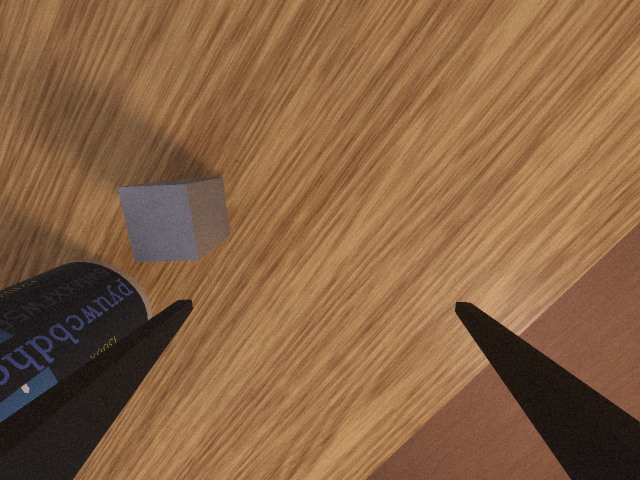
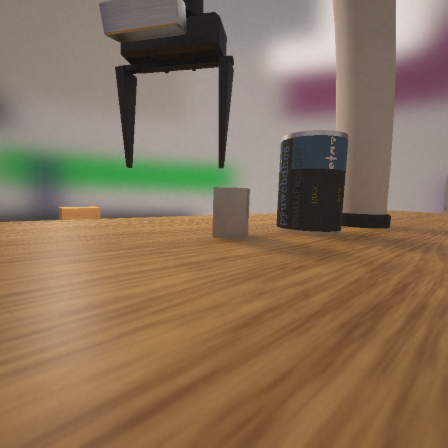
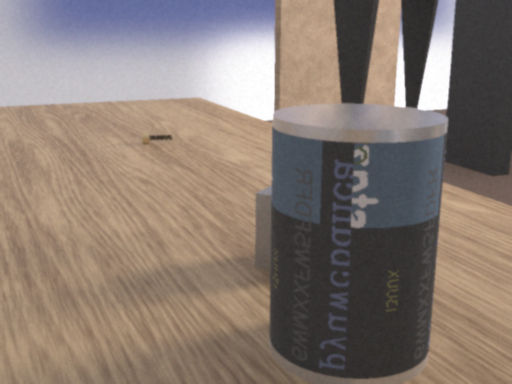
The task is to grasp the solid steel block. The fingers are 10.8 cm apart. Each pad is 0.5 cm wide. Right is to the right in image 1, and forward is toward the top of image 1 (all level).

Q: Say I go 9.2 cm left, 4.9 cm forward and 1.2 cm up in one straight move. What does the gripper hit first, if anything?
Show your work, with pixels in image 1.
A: Path of the gripper's tip: (323, 305) to (42, 186)
Height above the table: 7.0 cm to 8.2 cm
Nothing is in the way.
Answer: Nothing
